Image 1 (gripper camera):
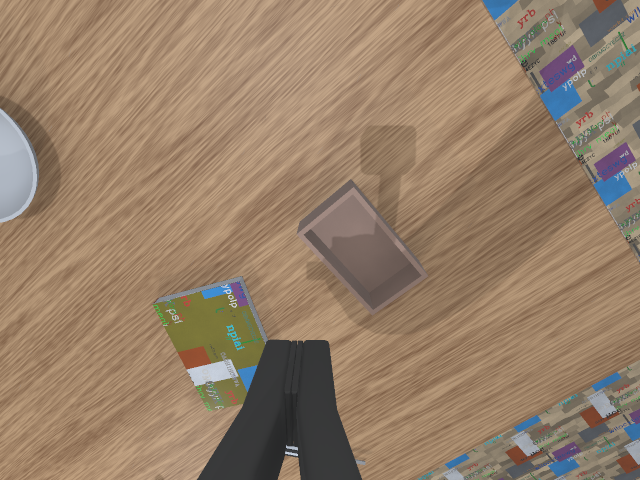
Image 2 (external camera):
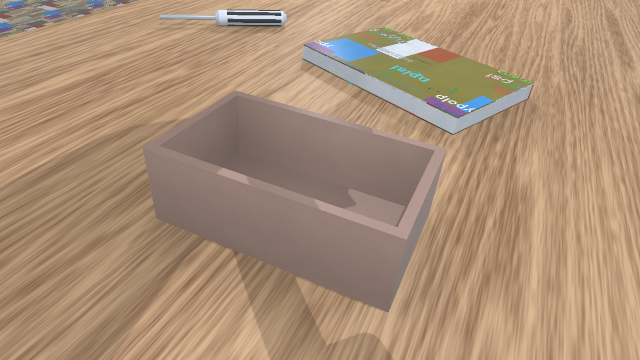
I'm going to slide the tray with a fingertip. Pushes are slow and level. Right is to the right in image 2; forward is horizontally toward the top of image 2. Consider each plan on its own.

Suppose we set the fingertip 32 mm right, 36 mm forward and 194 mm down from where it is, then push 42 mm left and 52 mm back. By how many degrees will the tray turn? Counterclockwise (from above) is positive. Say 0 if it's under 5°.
-32

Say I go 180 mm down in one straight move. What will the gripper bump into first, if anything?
The tray

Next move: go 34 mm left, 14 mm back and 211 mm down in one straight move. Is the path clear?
No.

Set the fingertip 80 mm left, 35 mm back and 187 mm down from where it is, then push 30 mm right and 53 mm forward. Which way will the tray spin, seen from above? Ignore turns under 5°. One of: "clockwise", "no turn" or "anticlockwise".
clockwise

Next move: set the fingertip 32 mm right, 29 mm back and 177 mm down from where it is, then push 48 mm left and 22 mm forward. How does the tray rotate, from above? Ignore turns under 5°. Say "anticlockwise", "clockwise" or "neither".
neither

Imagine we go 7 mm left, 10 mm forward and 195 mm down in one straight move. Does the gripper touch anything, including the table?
Yes.

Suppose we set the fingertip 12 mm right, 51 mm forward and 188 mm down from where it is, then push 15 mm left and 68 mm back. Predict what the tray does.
It slides, and turns clockwise by about 35° (seen from above).

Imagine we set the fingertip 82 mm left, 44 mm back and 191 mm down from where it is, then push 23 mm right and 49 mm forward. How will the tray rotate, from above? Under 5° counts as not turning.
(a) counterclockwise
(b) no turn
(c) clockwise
c

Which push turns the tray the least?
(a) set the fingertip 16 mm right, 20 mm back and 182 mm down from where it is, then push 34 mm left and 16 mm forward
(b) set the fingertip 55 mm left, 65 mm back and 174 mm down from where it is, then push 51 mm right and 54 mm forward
(a)
